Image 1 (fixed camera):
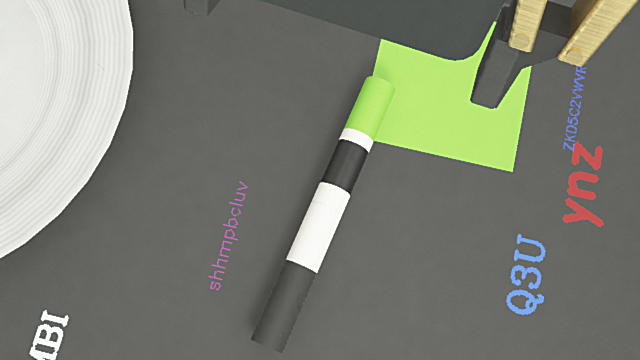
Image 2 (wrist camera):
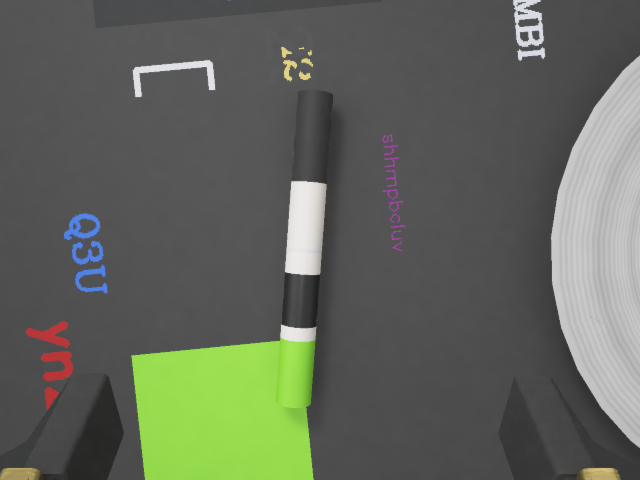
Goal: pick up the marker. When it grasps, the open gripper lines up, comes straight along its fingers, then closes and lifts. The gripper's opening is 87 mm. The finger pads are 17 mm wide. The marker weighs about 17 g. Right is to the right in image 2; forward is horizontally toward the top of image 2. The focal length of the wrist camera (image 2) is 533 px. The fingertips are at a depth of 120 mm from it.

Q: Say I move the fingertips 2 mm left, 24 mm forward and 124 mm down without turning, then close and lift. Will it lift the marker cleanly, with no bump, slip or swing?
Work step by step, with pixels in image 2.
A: Open fingertips: (212, 260) and (403, 261)
Their height above the table: 8 mm
Way in: clear.
The fingers overlap it by 15 mm from their tips.
Width at the pads: 15 mm
Once gripped, the pads press on it head-on.
Weight: about 17 g
Center of mass: (304, 248)
The pads can hold that.
Answer: Yes.

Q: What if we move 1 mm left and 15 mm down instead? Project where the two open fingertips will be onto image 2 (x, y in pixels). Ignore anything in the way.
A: (134, 384) and (478, 385)

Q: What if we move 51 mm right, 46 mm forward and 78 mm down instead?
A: (334, 210) and (569, 211)

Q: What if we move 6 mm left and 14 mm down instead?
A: (115, 385) and (462, 386)
